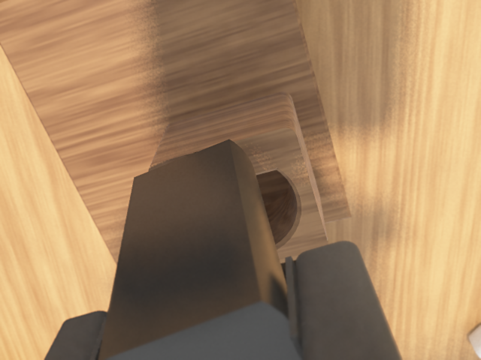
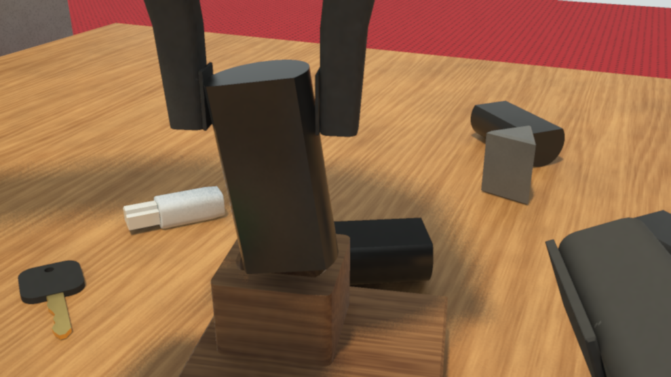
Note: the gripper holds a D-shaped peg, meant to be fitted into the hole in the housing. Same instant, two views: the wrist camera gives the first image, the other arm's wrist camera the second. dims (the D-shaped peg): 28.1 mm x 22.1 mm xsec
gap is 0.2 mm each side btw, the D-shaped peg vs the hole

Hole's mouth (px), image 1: (241, 210)
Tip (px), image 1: (195, 187)
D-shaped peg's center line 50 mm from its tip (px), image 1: (202, 343)
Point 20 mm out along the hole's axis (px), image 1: (237, 258)
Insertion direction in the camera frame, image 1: [0.04, -0.48, 0.88]
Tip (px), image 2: (291, 257)
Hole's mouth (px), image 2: (284, 258)
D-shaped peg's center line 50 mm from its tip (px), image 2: (260, 94)
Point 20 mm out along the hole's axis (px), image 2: (281, 202)
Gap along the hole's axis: 9.2 mm
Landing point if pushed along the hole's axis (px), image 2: (292, 284)
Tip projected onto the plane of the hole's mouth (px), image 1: (199, 169)

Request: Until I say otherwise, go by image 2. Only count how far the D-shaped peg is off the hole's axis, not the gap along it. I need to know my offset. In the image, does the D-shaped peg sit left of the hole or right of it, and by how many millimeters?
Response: Right of it, 2.2 mm

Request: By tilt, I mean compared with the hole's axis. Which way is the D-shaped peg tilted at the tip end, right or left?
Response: Right

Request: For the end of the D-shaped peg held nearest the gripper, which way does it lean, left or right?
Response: left

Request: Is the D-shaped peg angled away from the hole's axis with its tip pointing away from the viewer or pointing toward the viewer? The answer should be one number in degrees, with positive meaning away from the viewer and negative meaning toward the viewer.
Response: -2

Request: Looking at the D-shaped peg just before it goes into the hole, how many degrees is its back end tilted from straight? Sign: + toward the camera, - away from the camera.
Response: -2°

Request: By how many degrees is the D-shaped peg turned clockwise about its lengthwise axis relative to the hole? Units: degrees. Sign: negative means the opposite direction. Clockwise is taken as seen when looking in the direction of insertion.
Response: -4

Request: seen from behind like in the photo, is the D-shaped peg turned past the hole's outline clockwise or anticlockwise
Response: anticlockwise

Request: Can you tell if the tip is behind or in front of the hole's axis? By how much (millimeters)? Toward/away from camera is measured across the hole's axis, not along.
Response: In front, 15.2 mm

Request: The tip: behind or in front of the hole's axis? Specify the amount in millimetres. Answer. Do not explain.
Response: In front, 15.2 mm

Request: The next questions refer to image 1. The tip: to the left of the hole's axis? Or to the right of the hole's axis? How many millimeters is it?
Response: Left, 11.6 mm

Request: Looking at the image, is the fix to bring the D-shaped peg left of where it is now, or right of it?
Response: The fix is to bring it right.
